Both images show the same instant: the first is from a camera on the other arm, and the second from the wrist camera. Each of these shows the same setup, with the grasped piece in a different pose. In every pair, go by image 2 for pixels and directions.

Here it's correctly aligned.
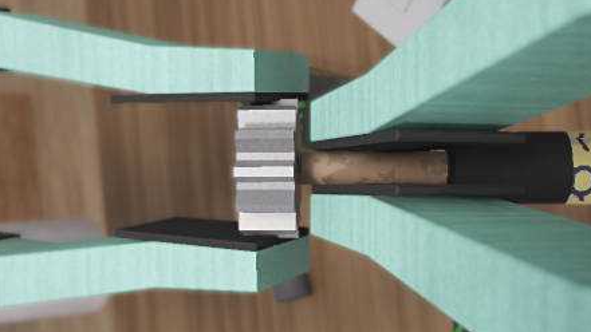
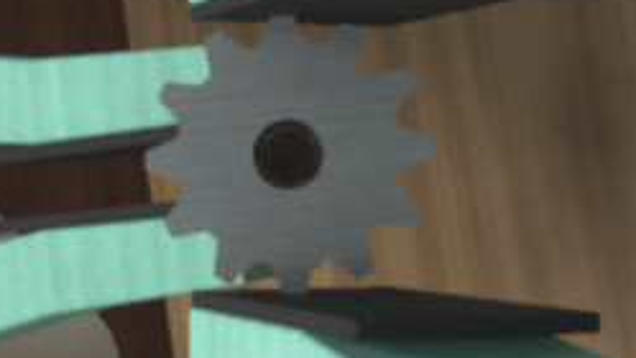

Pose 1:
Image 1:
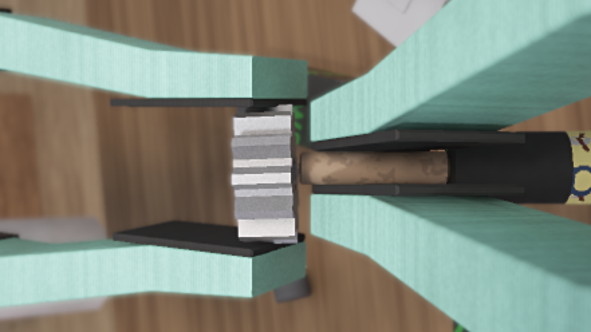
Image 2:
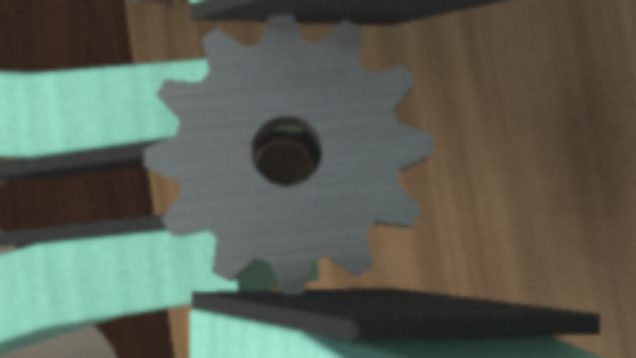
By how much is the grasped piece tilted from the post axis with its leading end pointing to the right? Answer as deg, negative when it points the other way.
1
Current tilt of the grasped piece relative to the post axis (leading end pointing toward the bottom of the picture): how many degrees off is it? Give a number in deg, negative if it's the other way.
2
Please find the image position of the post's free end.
[282, 169]

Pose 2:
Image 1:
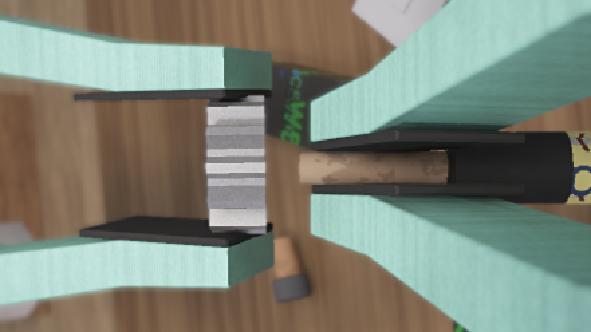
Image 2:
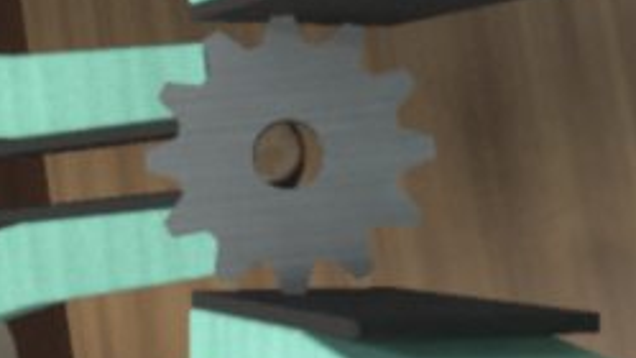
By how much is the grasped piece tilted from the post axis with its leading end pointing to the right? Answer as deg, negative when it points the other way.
6
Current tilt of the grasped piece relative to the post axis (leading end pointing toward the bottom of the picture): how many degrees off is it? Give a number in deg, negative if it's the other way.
0
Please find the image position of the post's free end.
[272, 151]

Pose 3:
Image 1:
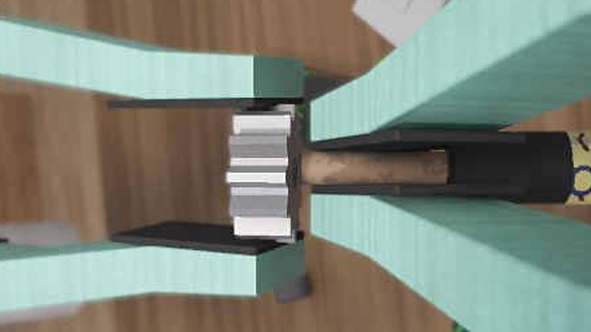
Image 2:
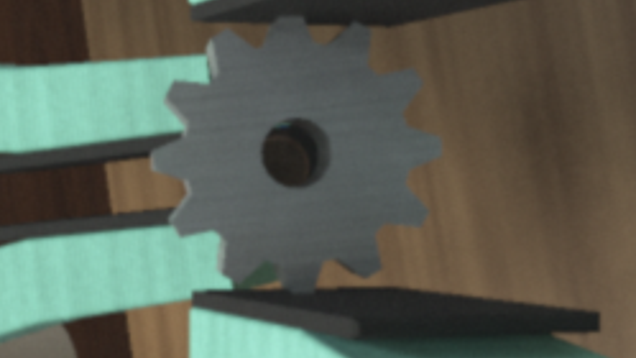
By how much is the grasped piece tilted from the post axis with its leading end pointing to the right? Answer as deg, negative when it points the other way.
-4
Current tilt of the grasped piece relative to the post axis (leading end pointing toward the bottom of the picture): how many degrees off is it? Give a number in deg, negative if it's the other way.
0
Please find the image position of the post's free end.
[277, 166]

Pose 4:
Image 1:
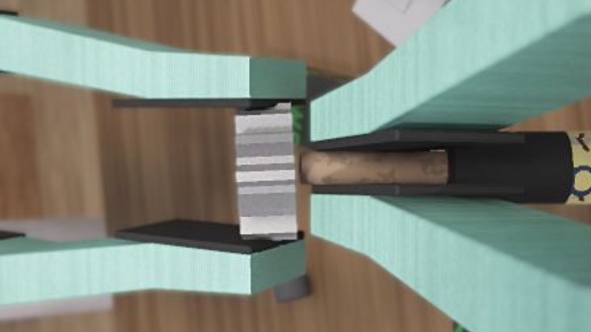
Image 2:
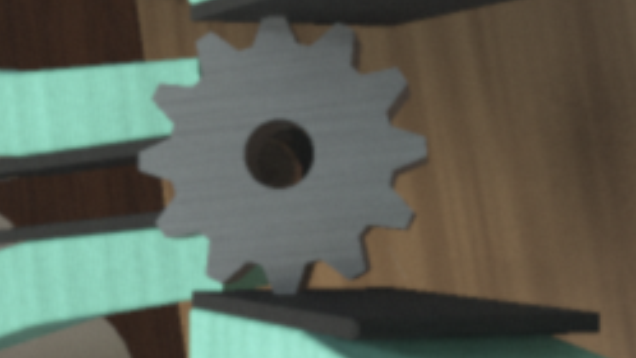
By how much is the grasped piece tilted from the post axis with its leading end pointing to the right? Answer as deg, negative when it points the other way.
5
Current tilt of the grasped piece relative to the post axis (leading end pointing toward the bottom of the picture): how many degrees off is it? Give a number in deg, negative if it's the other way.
2
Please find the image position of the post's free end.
[266, 168]
